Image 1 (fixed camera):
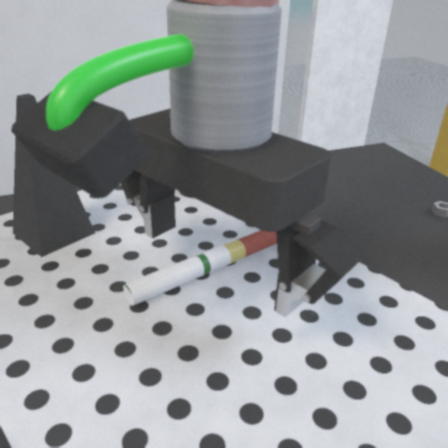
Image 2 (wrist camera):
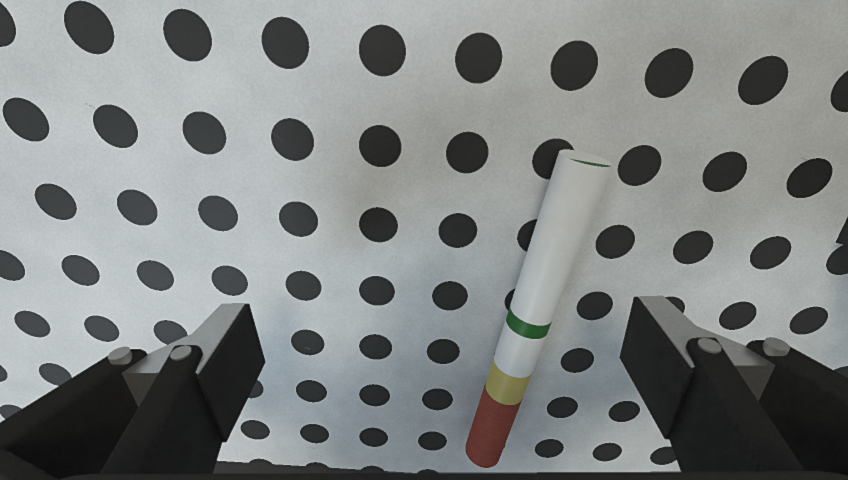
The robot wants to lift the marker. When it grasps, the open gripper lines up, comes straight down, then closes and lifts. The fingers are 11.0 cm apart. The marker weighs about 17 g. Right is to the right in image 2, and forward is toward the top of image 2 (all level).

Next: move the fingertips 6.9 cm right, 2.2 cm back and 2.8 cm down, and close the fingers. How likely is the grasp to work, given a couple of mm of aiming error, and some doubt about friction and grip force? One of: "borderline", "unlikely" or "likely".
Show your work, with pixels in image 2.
Open fingertips: [473, 332] and [766, 328]
Their height above the table: 0.7 cm
Way in: clear.
The fingers overlap it by 0.9 cm from their tips.
Width at the pads: 1.5 cm
Once gripped, the pads press on it head-on.
Weight: about 17 g
Center of mass: [523, 334], 0.1 cm horizontally from the middle of where it's gripped
The pads can hold that.
Answer: likely
